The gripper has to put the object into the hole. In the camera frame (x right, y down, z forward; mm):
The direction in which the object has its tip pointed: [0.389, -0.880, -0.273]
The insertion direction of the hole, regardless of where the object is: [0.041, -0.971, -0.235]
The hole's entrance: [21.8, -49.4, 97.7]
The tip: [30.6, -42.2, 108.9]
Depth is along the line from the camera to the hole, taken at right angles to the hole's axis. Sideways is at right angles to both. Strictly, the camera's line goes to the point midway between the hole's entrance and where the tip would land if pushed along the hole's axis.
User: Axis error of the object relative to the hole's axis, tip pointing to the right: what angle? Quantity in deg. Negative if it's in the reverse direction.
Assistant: +20.8
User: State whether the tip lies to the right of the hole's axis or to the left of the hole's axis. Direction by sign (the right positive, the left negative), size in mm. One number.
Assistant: +6.9
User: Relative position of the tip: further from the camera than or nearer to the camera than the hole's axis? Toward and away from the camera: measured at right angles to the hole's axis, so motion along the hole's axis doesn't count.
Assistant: Further
